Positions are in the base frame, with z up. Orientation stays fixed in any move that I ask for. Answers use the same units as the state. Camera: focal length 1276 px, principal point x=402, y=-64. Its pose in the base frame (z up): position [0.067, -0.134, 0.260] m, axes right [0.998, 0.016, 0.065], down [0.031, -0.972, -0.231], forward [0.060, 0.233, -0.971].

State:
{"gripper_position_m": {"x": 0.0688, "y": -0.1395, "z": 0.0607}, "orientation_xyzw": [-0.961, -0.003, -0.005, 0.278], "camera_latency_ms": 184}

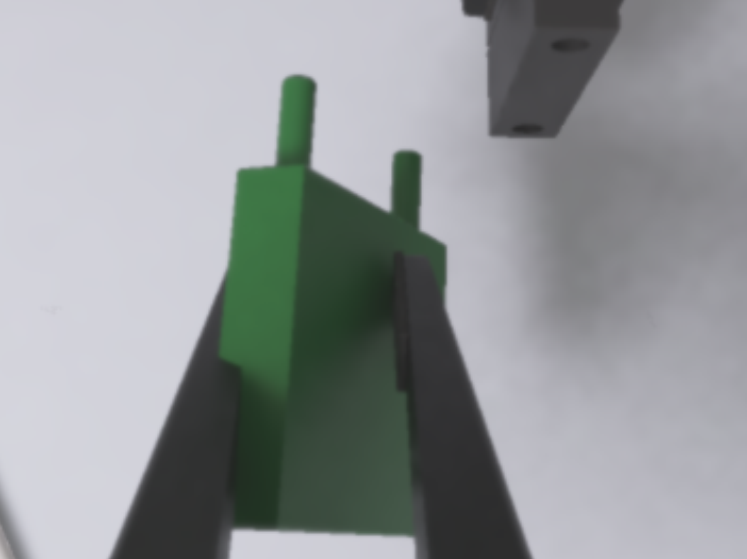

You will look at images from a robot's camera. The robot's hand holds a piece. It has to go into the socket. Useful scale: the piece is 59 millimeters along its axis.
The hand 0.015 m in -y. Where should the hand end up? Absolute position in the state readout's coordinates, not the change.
{"x": 0.0688, "y": -0.1545, "z": 0.0607}
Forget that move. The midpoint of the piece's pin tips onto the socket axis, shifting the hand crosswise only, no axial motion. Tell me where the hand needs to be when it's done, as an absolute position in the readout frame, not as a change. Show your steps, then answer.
Now at {"x": 0.0688, "y": -0.1395, "z": 0.0607}
Move by {"x": 0.0280, "y": 0.0024, "z": 0.0120}
x: 0.0688 + 0.0280 = 0.0968
y: -0.1395 + 0.0024 = -0.1371
z: 0.0607 + 0.0120 = 0.0727
Final answer: {"x": 0.0968, "y": -0.1371, "z": 0.0727}
